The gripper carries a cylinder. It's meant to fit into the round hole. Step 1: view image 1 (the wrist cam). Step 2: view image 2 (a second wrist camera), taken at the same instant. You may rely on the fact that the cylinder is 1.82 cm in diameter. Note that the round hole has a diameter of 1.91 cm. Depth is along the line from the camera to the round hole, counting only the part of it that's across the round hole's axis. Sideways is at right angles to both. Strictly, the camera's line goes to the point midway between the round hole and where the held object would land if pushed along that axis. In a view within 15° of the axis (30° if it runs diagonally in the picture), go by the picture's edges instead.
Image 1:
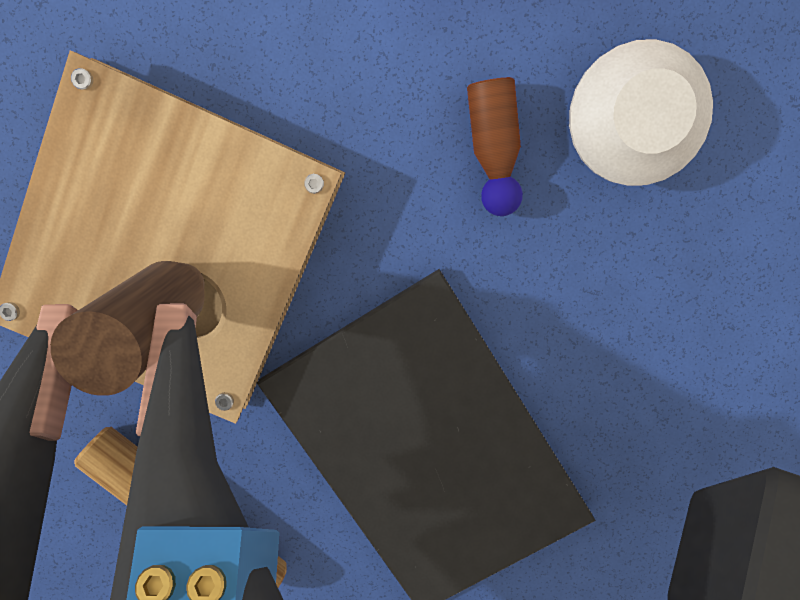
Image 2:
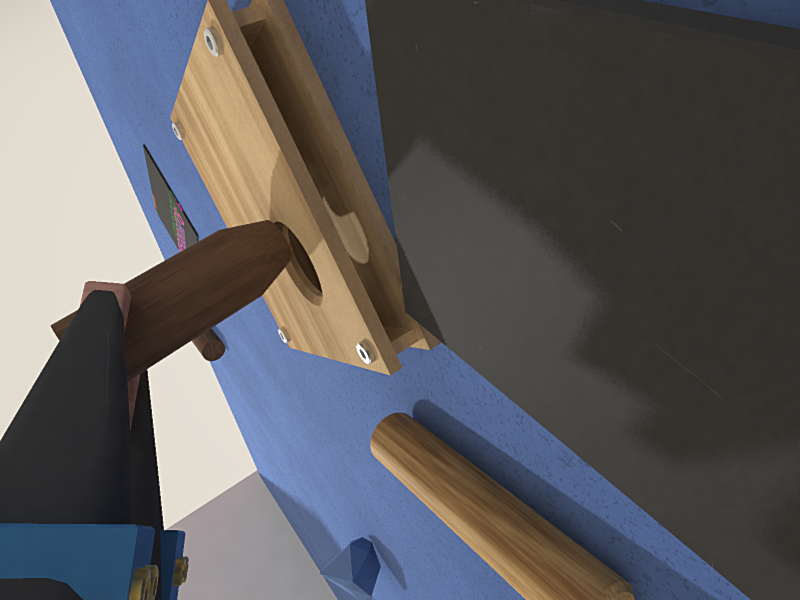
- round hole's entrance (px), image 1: (187, 308)
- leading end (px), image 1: (184, 282)
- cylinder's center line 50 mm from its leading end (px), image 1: (97, 353)
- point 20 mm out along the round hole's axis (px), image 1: (159, 326)
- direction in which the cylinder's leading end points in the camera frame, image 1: [0.02, -0.30, 0.95]
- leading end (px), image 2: (278, 240)
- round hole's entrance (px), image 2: (297, 264)
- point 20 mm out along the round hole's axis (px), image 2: (221, 303)
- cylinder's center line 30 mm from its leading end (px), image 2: (166, 307)
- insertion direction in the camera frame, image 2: [0.80, -0.46, 0.38]
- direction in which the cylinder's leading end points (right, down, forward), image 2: [0.75, -0.53, 0.40]
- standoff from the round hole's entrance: 0.7 mm
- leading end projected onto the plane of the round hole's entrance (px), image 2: (280, 239)
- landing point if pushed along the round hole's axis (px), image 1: (185, 282)
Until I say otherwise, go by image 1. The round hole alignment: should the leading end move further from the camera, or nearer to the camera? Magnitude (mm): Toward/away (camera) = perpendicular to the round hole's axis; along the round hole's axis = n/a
further, 3.9 mm
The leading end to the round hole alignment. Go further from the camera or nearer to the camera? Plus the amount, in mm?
further, 3.9 mm
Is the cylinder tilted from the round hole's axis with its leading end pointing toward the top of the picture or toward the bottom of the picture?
up
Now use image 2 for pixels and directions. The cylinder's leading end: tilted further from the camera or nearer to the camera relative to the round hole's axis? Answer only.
further
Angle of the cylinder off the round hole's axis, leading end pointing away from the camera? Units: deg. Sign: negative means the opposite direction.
2
